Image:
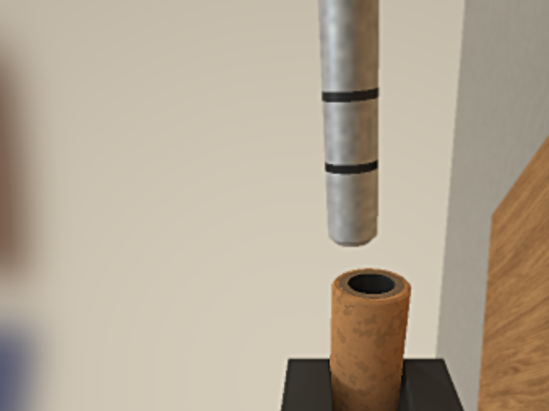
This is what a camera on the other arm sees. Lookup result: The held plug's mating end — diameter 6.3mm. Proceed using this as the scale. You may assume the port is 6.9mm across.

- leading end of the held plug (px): [352, 241]
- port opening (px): [371, 283]
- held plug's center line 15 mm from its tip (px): [350, 113]
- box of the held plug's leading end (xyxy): [335, 235, 370, 247]
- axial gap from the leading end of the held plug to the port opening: 8.6 mm
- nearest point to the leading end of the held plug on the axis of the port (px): [375, 226]
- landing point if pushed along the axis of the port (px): [350, 301]

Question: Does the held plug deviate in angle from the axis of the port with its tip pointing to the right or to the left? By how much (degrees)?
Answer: 4 degrees right

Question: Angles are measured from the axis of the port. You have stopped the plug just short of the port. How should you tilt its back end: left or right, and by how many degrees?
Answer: Right, 4°

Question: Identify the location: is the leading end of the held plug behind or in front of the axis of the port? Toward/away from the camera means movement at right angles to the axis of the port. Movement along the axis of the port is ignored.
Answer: in front

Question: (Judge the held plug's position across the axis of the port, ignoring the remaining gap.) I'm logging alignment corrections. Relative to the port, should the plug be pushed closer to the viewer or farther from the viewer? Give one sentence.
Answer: It should be pushed farther from the viewer.

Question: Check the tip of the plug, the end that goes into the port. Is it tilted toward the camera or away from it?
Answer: Toward the camera

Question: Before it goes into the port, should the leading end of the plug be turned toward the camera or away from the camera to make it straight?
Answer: away
